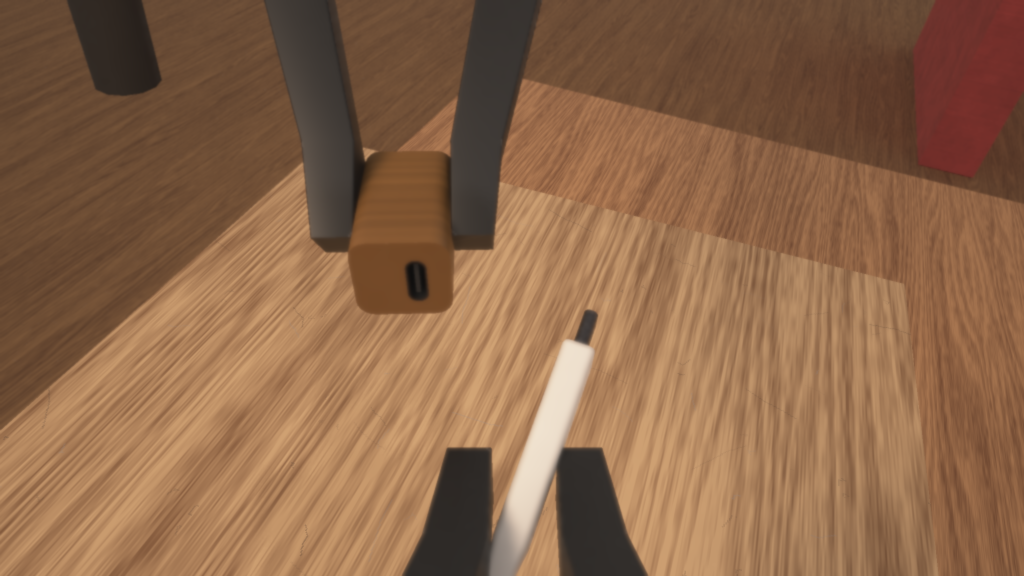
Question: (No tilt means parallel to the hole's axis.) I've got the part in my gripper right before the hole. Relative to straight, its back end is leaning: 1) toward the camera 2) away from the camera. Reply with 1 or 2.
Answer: 2

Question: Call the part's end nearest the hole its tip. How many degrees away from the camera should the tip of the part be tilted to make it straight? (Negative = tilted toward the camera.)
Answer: 24°

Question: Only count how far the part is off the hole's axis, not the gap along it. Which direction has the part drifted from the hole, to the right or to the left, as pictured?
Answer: It has drifted to the right.

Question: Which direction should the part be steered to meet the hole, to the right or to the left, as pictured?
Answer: It should be steered to the left.

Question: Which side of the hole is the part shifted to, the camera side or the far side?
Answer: The far side, 9.2 mm.

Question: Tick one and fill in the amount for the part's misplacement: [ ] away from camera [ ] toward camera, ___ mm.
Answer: Away from camera, 9.2 mm

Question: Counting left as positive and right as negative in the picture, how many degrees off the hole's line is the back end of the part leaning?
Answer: 23°

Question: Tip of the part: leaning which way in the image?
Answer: Right
